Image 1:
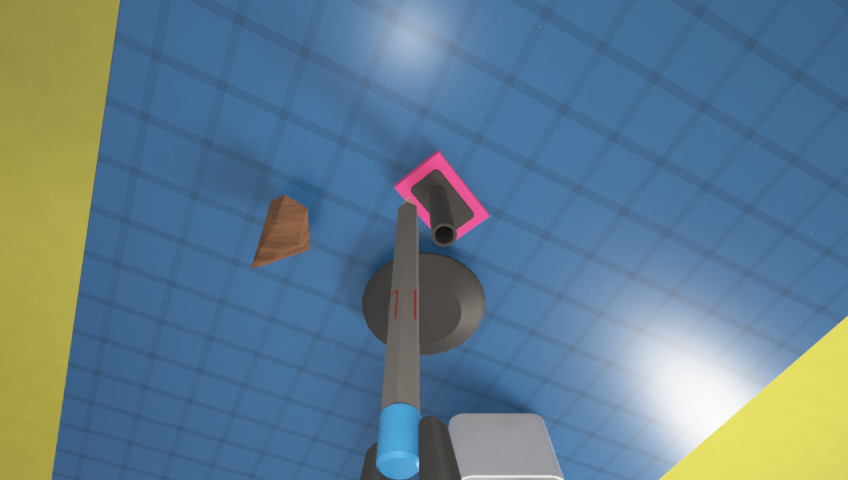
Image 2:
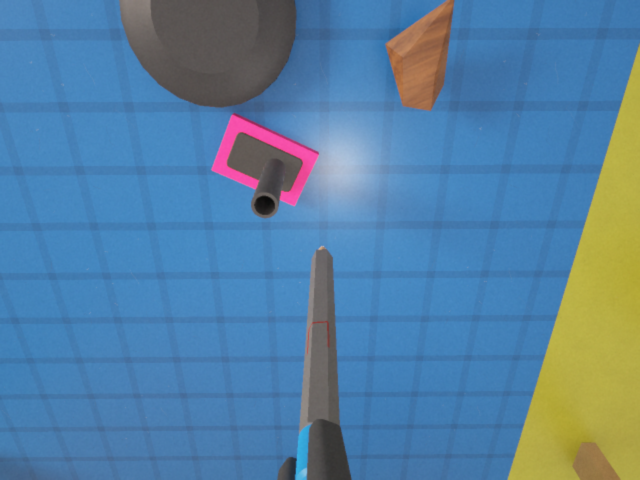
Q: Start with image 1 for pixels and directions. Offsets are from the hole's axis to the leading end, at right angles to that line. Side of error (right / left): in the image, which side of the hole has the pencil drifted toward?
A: Left
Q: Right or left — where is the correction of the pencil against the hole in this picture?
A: Right
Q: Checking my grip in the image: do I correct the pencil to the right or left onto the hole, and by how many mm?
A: Right, 18.2 mm
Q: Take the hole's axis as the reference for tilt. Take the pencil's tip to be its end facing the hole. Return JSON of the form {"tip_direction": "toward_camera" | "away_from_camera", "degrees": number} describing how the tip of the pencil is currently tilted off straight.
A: {"tip_direction": "toward_camera", "degrees": 4.9}
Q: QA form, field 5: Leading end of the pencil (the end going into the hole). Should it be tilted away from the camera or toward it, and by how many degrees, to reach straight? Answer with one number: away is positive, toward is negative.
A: 4.9°
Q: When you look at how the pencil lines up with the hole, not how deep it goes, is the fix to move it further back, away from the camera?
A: Yes
